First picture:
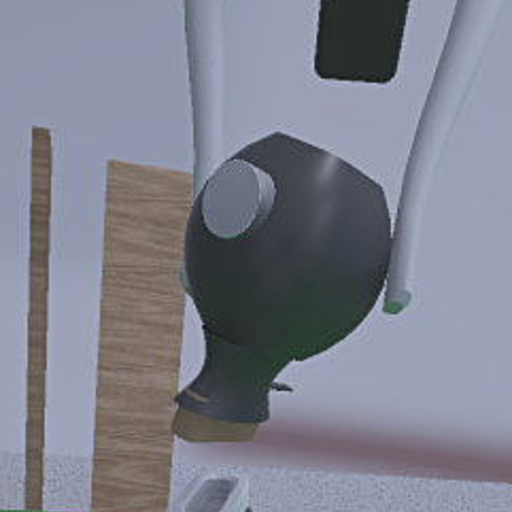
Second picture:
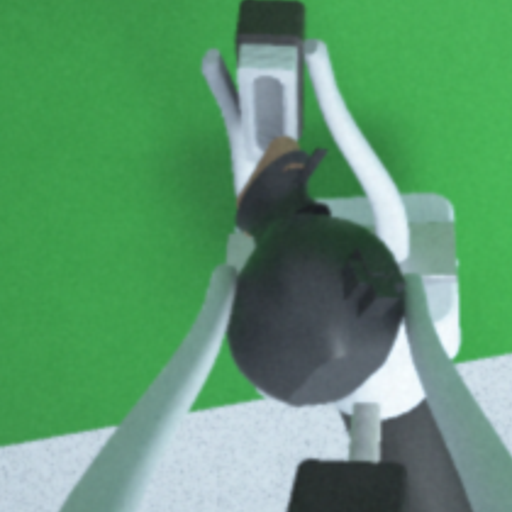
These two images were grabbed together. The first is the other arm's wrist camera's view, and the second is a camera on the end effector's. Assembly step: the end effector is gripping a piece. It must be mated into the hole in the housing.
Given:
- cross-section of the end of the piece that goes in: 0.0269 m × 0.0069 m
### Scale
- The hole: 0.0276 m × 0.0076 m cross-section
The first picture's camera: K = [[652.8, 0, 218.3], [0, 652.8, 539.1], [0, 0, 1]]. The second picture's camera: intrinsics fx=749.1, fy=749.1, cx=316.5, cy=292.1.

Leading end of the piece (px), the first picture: (213, 434)
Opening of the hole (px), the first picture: (211, 492)
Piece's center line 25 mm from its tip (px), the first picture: (259, 326)
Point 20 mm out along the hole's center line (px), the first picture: (216, 407)
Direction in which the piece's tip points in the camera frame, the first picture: [-0.39, 0.81, 0.43]
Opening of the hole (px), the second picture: (268, 119)
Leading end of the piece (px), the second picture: (264, 172)
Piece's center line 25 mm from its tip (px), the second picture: (293, 256)
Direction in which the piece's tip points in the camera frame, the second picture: [-0.30, -0.84, 0.46]
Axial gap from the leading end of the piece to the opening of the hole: 14 mm
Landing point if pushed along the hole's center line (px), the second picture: (269, 127)
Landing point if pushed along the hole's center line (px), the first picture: (209, 496)

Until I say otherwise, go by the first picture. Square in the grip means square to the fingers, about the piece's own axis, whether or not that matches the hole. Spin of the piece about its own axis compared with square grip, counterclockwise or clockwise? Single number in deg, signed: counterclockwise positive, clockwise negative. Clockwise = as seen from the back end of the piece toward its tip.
-28

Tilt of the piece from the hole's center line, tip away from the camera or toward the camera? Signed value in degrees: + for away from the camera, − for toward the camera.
+4

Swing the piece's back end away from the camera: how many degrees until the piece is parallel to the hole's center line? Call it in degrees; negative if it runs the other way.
+4

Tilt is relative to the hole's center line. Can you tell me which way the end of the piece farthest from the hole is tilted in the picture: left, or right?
Right

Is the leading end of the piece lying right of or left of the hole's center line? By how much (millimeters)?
0 mm

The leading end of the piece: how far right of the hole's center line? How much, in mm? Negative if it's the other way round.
0

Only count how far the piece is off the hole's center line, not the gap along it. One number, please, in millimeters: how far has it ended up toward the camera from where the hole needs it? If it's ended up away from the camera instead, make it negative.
+3 mm

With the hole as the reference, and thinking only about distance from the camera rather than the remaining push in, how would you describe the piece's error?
Closer to the camera than the target

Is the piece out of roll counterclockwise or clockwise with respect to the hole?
Clockwise

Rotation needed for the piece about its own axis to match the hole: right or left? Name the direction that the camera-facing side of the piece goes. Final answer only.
Right
